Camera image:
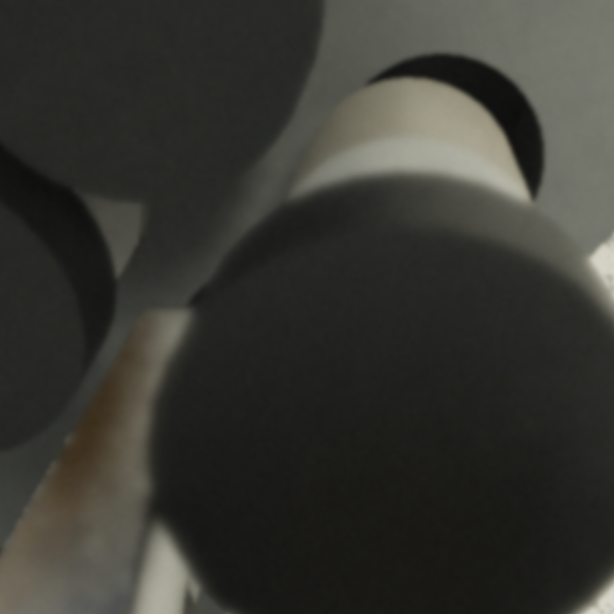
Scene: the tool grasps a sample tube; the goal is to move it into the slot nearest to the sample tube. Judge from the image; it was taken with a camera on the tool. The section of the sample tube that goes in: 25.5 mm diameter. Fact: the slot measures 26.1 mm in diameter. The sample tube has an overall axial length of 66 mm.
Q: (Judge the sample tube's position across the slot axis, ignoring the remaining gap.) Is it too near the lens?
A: No

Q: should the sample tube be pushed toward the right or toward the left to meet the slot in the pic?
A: toward the right

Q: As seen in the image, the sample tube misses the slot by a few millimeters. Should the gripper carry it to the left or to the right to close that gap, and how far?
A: To the right, 3.9 mm

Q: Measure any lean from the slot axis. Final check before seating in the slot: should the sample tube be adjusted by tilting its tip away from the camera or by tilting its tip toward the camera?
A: It should be adjusted by tilting its tip 4° toward the camera.
